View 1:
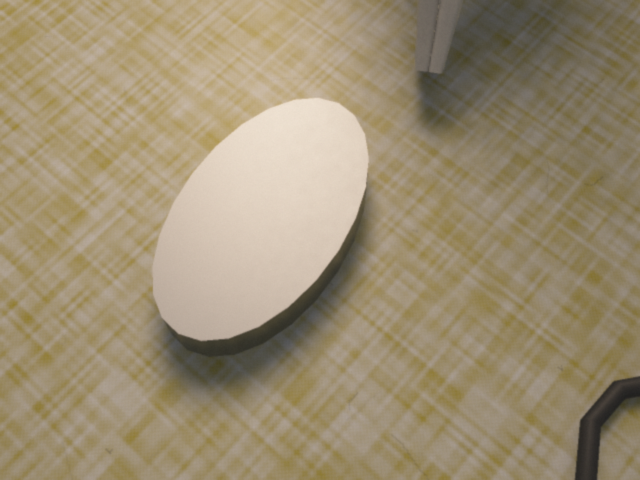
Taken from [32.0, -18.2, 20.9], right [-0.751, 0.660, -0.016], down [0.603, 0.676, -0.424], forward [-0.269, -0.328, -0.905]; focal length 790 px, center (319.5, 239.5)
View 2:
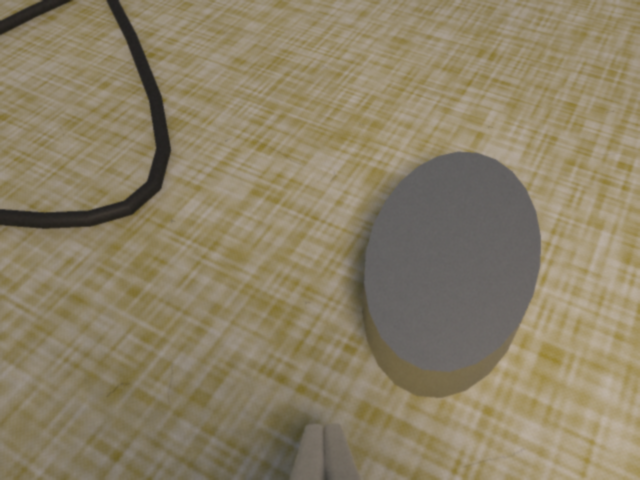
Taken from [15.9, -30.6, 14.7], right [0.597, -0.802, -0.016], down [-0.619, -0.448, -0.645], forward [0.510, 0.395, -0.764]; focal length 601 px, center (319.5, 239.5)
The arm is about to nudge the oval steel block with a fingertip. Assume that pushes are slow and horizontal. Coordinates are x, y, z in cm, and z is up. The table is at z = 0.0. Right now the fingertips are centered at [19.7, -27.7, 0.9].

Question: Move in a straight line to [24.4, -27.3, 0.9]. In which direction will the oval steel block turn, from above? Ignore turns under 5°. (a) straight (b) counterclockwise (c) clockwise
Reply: a

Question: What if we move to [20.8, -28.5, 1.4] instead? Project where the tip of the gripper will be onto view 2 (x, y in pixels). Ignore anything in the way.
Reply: [384, 445]

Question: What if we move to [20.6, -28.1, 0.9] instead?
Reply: [361, 448]
